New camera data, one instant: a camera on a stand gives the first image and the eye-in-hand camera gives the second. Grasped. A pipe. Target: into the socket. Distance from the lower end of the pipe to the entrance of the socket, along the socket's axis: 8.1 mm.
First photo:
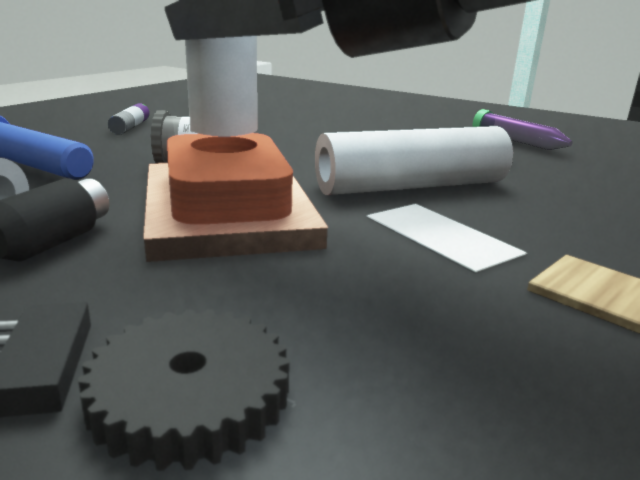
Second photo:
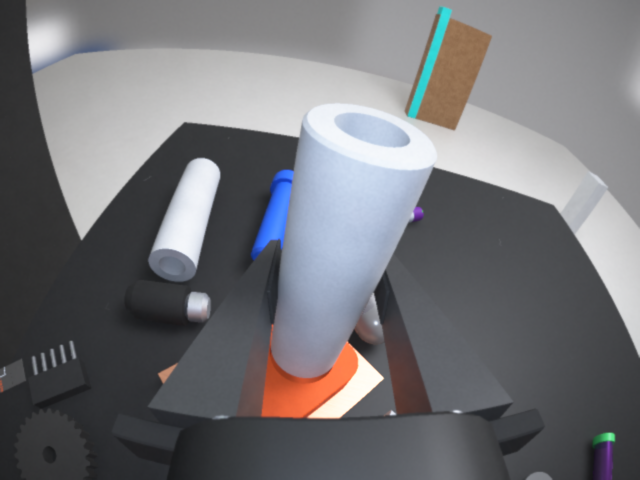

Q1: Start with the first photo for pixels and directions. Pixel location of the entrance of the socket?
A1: (224, 144)

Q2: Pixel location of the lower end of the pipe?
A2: (224, 128)

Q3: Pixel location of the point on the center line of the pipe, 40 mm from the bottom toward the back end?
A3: (221, 44)

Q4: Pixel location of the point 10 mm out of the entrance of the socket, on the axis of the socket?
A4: (223, 124)

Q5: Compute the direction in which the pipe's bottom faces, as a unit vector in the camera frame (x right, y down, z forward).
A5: [-0.04, 0.91, 0.41]

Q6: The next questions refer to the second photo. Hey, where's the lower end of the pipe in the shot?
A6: (305, 346)

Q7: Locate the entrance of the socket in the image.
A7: (302, 353)

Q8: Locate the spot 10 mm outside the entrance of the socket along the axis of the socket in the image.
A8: (305, 344)

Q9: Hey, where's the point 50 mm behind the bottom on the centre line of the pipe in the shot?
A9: (324, 286)

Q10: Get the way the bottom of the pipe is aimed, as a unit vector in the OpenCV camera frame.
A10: [-0.19, 0.71, 0.68]

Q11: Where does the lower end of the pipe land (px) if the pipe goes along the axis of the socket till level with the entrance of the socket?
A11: (302, 353)

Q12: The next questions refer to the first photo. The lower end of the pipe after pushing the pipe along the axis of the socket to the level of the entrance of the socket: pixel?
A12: (224, 144)
